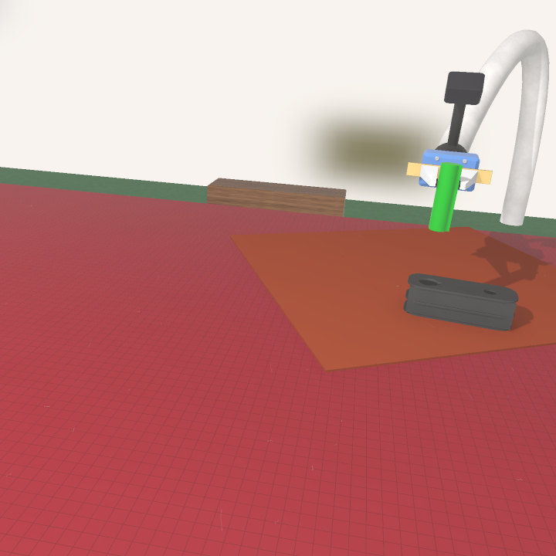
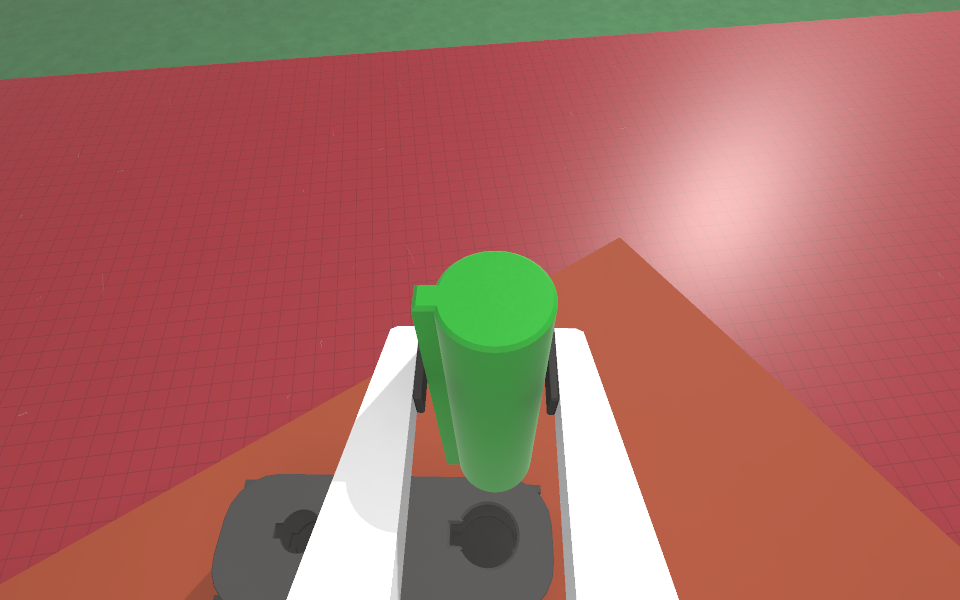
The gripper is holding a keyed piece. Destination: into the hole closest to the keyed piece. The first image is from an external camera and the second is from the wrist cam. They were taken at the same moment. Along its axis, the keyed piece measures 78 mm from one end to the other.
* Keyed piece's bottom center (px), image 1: (437, 229)
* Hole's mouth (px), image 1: (428, 281)
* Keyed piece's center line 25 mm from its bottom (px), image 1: (441, 209)
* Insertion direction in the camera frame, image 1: [-0.06, 0.93, 0.37]
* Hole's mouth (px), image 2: (487, 534)
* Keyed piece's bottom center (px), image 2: (494, 456)
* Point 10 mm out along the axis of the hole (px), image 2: (487, 529)
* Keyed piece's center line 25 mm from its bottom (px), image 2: (494, 422)
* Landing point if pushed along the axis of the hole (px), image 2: (491, 512)
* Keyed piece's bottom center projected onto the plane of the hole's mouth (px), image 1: (427, 284)
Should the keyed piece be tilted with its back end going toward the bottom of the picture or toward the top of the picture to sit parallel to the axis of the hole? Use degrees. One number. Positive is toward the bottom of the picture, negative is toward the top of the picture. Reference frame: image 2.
1
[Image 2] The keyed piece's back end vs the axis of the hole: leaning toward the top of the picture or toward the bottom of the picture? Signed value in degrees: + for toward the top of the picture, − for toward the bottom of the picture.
1
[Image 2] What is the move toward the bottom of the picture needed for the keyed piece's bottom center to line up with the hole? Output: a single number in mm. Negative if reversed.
8.0
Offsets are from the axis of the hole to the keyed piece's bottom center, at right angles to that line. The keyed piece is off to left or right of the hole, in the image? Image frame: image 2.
Right
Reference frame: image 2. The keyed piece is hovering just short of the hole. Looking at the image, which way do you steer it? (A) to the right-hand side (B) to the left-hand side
B
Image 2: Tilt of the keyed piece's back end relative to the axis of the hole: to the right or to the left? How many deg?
1° left
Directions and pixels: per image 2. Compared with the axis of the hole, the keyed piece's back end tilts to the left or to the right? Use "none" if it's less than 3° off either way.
none
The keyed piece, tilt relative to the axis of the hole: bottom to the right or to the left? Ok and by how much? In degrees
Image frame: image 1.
1° left
